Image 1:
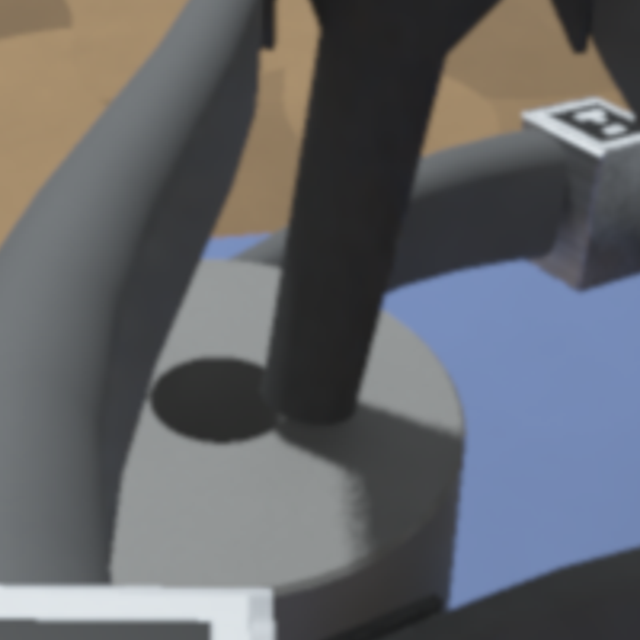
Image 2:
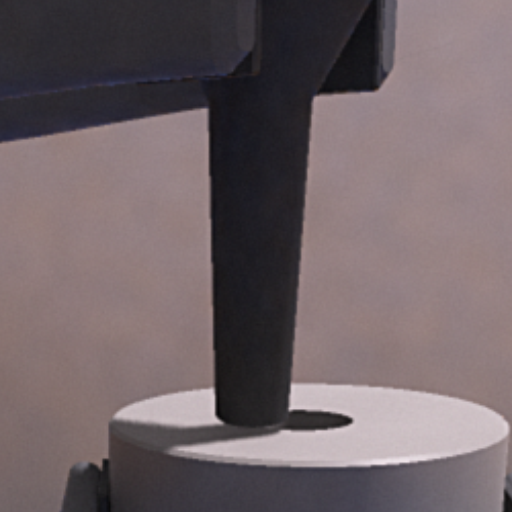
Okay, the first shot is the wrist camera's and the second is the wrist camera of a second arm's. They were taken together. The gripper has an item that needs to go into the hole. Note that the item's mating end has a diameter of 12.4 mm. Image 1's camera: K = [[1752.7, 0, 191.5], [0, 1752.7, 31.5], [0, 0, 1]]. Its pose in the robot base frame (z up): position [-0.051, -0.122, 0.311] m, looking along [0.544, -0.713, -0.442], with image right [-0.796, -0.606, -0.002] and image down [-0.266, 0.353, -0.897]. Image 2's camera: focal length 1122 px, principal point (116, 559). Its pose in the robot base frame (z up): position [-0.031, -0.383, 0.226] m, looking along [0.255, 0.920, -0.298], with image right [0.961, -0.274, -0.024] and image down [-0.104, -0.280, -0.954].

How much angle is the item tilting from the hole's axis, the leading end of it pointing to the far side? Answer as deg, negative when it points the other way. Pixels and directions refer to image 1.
-6
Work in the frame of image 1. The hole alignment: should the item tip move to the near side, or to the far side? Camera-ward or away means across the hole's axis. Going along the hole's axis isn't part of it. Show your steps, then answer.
Image 1: leading end at (308, 398), hole at (220, 398)
Image 2: leading end at (251, 413), hole at (299, 419)
Let g be the gap along the axis, d the offset away from image 1's camera, and s the offset to the right in image 1
s ≈ 9.1 mm
In image 1 it looks 0.3 mm out along the axis: 0.79 g + 0.61 d - 0.02 s = 0.3
In image 2 it looks -6.4 mm across the axis (right is positive): 0.86 d - 0.52 s = -6.4
Solving: g = 2.1 mm, d = -1.9 mm
Answer: far side
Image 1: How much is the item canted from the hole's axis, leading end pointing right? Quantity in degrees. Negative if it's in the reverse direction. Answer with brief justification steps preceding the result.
Leading end at (308, 398)
30 mm back along its center line: (364, 130)
If it were straight, that would be at (321, 140)
The difference has a component of 44.3 px right
At about 10.52 px/mm, that's 44.3 / 10.52 = 4.2 mm
Its back end leans asin(4.2 / 30) = 8° that way, so its leading end points left
Answer: -8
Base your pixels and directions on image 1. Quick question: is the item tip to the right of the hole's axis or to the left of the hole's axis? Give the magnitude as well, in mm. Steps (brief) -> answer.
Leading end at (308, 398), hole at (220, 398)
Gap along the axis ≈ 2.1 mm
Pushed straight in, it lands at (308, 414)
Its miss has a component of 88.5 px right
Scale that way ≈ 9.71 px/mm
Offset = 88.5 / 9.71 = 9.1 mm
Answer: 9.1 mm right
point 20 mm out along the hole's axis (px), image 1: (223, 234)
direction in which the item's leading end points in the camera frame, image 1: [-0.16, 0.93, 0.34]
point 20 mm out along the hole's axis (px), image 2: (304, 273)
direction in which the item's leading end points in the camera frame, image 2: [0.03, 0.88, 0.48]
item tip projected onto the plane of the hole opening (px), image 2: (251, 429)
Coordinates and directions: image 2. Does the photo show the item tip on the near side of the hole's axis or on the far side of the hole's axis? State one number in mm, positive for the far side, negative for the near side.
-6.6
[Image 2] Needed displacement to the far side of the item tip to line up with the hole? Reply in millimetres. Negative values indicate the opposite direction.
6.6
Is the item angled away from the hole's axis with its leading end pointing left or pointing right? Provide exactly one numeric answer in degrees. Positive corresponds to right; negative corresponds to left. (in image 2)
-1
